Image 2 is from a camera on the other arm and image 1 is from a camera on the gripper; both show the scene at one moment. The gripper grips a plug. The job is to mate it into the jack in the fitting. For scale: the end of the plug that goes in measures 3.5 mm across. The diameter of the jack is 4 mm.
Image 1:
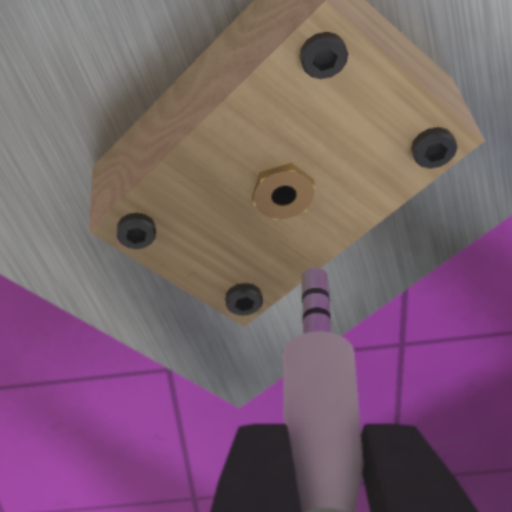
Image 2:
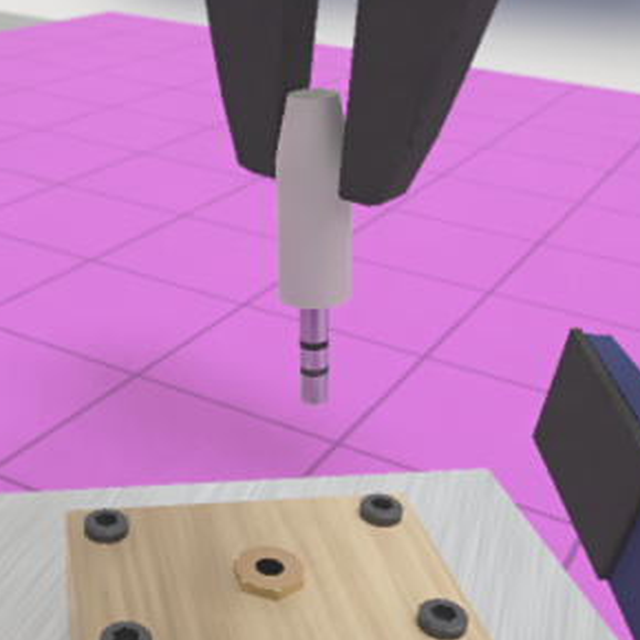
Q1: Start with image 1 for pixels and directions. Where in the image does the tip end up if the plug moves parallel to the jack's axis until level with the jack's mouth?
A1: (290, 169)
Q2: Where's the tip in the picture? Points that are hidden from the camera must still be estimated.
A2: (314, 274)
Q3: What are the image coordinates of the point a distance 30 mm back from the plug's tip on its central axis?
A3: (323, 465)
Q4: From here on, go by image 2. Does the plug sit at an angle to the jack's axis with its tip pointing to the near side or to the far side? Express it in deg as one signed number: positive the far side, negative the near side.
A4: -1
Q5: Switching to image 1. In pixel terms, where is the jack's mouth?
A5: (283, 195)
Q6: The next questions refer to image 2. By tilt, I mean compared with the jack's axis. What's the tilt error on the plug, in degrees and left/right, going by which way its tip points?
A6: 7° right
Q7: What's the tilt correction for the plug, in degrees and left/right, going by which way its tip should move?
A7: 7° left
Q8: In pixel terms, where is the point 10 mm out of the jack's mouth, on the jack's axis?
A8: (276, 506)
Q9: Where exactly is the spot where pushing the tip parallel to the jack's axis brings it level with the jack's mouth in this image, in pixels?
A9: (293, 552)
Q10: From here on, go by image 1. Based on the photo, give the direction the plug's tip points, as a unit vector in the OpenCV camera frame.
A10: [0.11, -0.70, 0.70]
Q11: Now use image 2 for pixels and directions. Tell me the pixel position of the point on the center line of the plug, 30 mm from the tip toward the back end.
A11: (313, 159)
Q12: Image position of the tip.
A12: (314, 401)
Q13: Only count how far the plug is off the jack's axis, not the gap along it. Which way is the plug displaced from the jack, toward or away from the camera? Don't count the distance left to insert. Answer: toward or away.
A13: away
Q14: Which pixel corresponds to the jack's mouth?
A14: (269, 567)
